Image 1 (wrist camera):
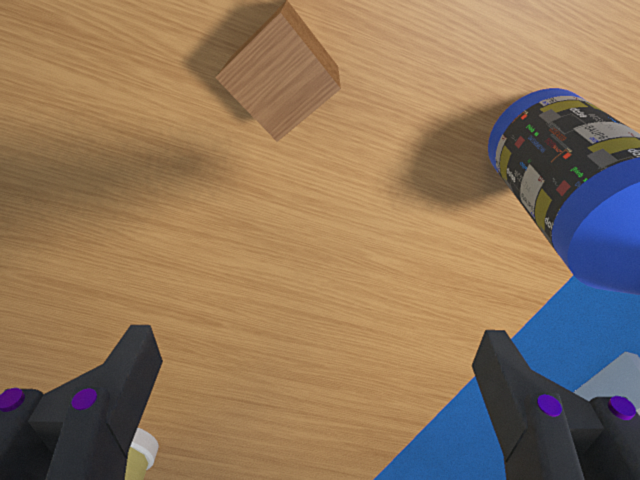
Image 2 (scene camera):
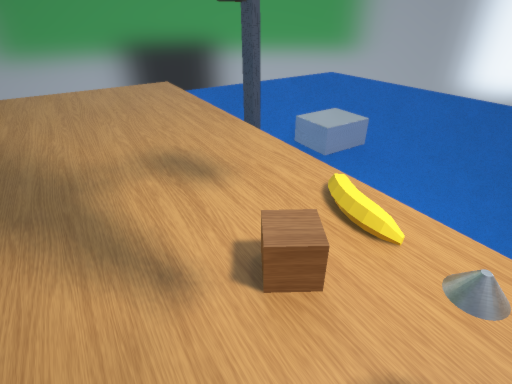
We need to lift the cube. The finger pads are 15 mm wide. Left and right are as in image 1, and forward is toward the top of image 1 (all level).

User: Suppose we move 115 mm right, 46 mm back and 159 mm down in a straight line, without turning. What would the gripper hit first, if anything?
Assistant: The bottle
